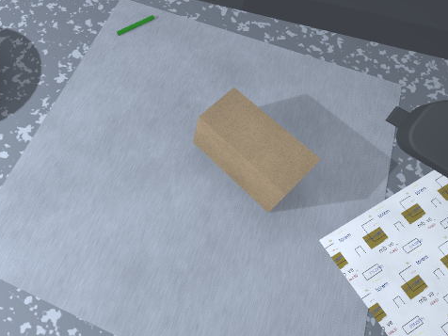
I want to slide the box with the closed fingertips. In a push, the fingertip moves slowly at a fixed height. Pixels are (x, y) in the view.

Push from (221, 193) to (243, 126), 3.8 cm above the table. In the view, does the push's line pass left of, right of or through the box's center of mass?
Left of it

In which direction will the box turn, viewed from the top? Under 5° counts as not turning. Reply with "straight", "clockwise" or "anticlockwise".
clockwise
